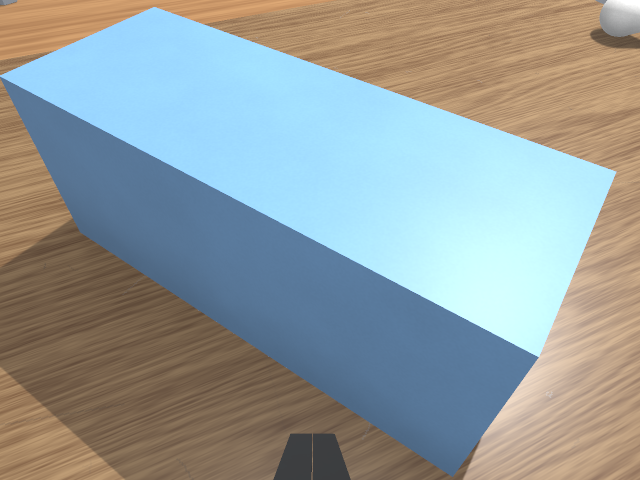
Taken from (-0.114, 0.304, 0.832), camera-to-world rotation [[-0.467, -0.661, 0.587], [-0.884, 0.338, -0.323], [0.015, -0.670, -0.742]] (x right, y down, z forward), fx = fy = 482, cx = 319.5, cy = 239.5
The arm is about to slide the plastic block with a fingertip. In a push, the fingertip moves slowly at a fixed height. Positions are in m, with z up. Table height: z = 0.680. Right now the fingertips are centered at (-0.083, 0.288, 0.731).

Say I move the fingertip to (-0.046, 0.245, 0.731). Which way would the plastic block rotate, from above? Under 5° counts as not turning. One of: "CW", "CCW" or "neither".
CCW
